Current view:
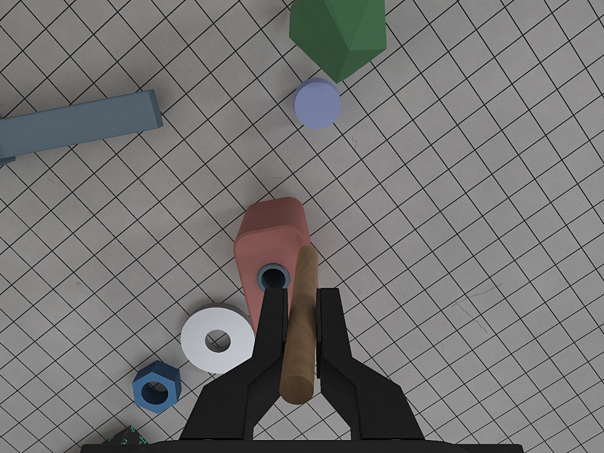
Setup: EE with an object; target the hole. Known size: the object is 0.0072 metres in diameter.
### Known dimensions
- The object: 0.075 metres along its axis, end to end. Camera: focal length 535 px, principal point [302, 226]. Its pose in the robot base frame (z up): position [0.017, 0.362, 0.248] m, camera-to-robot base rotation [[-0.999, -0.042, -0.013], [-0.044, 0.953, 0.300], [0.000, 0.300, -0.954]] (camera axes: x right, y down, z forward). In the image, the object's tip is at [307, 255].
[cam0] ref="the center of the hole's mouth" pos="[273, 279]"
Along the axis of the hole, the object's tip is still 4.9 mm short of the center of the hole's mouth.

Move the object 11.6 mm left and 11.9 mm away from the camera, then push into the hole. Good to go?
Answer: Not yet. Swing the object's rear end 2° right, pivoting on its leading end. Then make that move, and guide it straight in.
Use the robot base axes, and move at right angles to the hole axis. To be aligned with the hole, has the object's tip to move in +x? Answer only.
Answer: yes
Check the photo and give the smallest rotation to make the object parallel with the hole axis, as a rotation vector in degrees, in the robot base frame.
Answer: [2, -2, 0]
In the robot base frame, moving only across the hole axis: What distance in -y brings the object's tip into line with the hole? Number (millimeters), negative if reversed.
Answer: -11.8
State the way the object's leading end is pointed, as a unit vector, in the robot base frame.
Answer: [-0.04, -0.03, -1.00]
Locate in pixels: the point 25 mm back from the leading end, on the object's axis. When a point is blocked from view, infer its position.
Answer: [305, 286]
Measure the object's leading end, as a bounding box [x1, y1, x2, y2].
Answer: [297, 245, 318, 264]
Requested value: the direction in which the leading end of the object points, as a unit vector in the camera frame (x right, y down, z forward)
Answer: [0.04, -0.32, 0.95]
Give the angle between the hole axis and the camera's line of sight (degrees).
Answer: 23°
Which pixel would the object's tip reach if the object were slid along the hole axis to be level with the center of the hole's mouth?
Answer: [307, 250]
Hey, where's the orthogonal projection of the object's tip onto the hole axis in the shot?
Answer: [272, 285]
